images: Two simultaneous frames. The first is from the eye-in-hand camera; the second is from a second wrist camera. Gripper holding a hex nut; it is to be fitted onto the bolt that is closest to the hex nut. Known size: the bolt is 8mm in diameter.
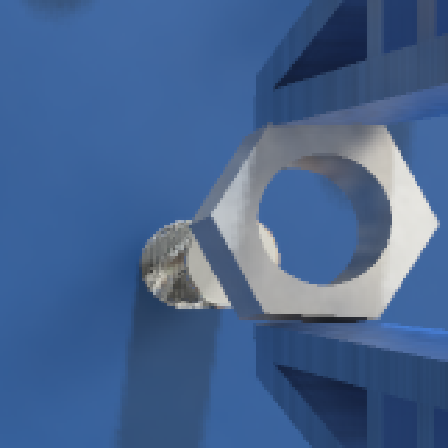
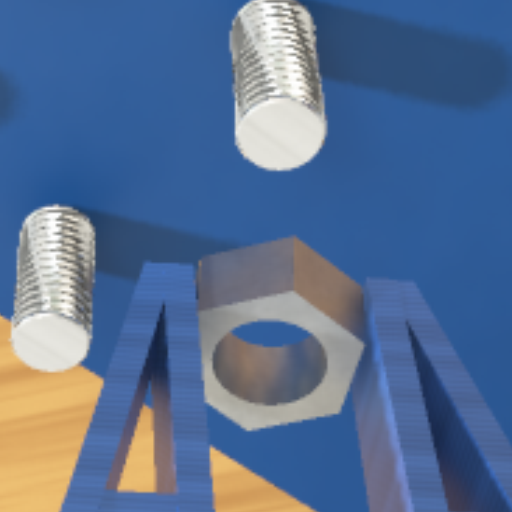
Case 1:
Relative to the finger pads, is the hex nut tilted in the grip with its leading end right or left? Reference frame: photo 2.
Right

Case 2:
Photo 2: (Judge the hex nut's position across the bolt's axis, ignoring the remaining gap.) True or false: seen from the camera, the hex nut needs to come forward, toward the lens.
True

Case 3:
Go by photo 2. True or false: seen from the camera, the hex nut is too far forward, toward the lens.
False
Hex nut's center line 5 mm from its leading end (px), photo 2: (270, 347)
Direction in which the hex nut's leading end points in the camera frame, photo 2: [0.11, -0.68, 0.73]
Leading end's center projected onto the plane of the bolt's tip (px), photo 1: (216, 241)
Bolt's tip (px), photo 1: (232, 260)
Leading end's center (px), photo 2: (271, 305)

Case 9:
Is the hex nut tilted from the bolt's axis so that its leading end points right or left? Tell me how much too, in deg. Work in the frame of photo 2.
Right, 4°
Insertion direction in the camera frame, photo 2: [0.04, -0.68, 0.73]
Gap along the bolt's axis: 21 mm
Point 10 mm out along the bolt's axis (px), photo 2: (287, 206)
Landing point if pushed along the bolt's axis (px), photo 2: (260, 146)
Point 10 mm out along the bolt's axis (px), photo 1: (267, 257)
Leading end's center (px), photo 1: (294, 230)

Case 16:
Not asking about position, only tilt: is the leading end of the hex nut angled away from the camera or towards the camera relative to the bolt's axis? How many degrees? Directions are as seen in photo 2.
Away, 1°
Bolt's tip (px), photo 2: (281, 136)
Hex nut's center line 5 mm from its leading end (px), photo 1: (316, 222)

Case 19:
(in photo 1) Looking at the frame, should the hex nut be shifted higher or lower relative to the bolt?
Lower

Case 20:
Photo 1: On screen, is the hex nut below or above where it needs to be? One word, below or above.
above

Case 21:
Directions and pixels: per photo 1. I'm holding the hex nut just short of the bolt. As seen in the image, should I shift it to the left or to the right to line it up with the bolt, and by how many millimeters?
To the right, 1 mm

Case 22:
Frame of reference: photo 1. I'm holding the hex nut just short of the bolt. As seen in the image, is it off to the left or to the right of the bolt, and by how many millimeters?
To the left, 1 mm
